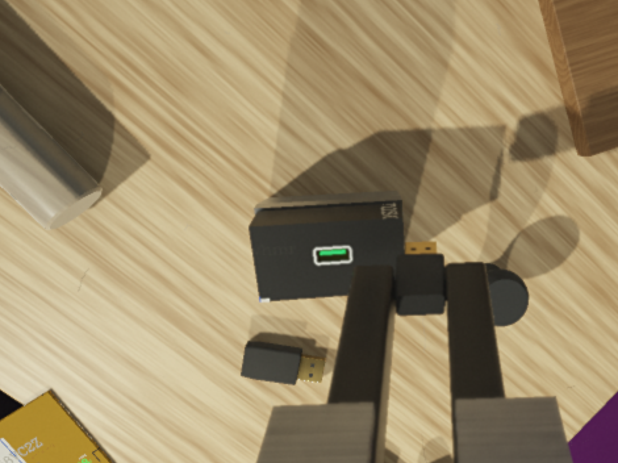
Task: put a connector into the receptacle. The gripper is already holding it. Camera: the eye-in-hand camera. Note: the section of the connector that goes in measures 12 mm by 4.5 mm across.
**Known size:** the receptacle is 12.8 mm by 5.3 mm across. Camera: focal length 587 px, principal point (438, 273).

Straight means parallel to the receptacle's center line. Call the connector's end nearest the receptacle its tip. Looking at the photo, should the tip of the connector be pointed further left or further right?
It should be pointed further left.
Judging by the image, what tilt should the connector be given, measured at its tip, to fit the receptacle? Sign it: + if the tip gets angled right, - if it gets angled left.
-7°
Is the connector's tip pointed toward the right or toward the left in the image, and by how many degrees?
Toward the right, 7°
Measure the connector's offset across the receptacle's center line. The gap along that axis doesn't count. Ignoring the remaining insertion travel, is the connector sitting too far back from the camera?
No.
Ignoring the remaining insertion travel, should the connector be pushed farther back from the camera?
Yes.
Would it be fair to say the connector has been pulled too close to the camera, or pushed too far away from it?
pulled
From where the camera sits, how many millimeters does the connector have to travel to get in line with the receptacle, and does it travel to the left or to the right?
33.8 mm, to the left
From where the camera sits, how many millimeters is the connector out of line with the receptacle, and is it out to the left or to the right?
33.8 mm, to the right
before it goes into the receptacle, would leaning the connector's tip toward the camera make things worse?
yes
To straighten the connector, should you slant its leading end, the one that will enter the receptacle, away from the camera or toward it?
away
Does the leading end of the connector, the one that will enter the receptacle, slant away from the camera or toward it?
toward
